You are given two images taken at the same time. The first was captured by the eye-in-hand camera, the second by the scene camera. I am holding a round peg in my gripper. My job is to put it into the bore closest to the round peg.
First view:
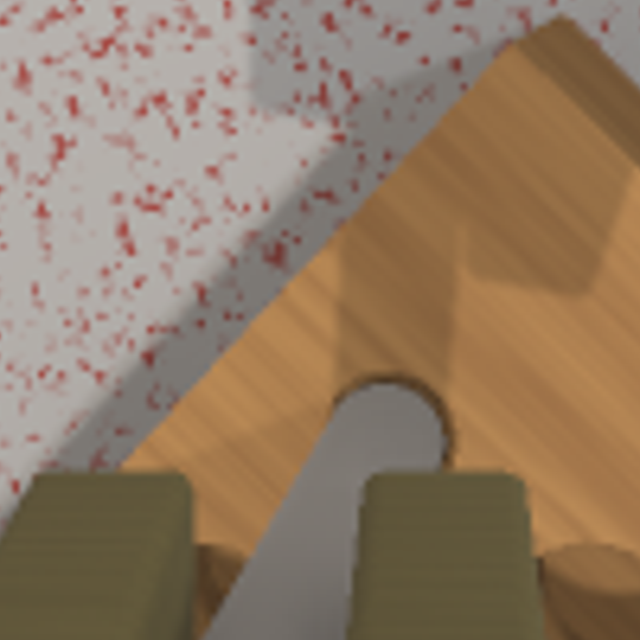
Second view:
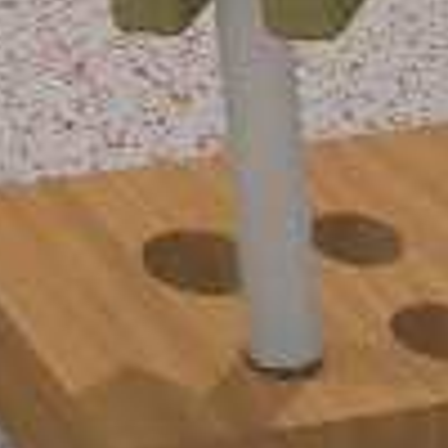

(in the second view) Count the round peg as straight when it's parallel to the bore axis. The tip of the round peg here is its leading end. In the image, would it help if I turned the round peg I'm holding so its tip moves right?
No

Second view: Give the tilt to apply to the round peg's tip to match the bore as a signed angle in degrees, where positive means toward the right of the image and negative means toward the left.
-11°
